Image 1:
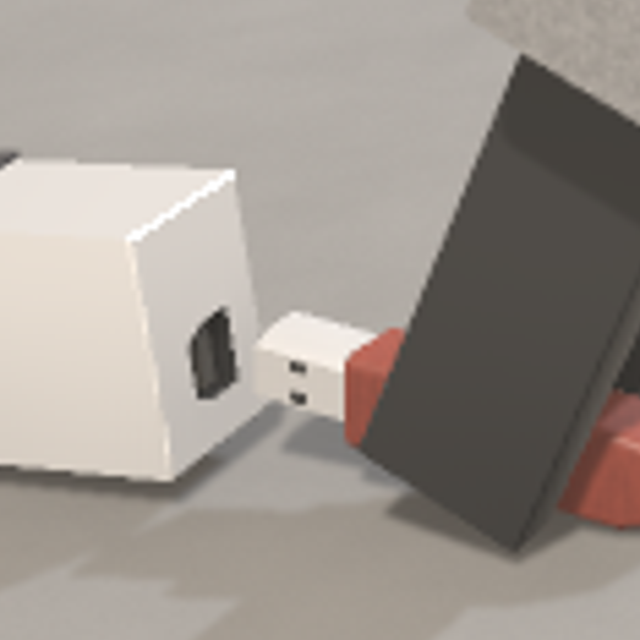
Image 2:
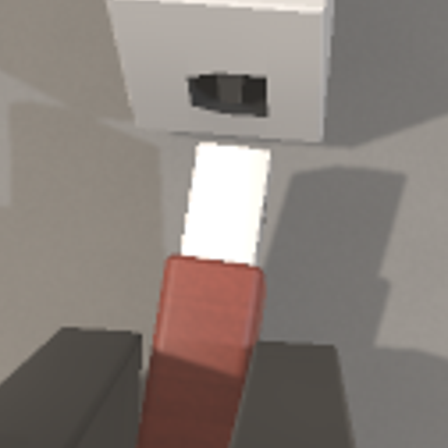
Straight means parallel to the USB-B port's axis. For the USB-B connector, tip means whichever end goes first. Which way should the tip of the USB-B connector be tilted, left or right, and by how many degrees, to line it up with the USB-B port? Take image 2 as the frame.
Left, 3 degrees
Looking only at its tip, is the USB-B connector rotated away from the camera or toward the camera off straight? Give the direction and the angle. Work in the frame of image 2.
Toward the camera, 10°
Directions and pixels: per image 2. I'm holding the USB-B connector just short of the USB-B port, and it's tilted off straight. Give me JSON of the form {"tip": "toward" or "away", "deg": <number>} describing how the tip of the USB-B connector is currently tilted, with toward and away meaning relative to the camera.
{"tip": "toward", "deg": 10}
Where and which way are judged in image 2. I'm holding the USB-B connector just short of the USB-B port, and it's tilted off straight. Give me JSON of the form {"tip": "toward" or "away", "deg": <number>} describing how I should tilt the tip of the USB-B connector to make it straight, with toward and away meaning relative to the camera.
{"tip": "away", "deg": 10}
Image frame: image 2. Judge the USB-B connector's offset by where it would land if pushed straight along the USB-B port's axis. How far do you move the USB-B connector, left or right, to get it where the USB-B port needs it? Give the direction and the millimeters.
1 mm left
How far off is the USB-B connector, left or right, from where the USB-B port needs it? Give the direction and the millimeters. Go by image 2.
1 mm right
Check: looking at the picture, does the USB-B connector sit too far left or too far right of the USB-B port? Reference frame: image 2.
Too far right
